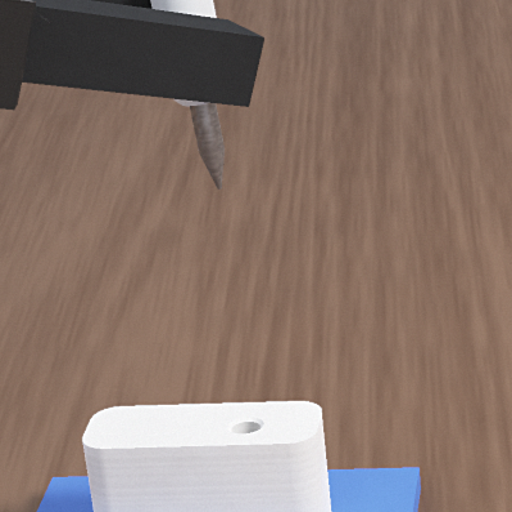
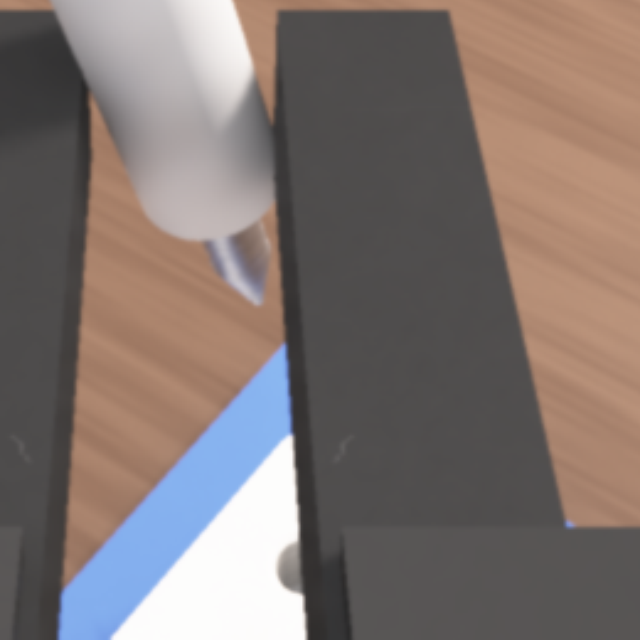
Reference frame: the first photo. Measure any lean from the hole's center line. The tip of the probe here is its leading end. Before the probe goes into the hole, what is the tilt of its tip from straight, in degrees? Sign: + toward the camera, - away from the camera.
+8°

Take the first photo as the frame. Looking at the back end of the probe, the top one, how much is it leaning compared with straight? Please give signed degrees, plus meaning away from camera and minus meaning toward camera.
+8°

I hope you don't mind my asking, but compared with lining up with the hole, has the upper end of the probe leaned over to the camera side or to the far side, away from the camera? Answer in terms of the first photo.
Far side

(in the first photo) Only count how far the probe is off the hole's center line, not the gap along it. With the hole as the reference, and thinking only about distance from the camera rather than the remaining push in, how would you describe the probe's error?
Further from the camera than the target

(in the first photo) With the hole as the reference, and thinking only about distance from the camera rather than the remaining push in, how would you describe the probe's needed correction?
Closer to the camera

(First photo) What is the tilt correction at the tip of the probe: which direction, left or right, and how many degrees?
Left, 5°
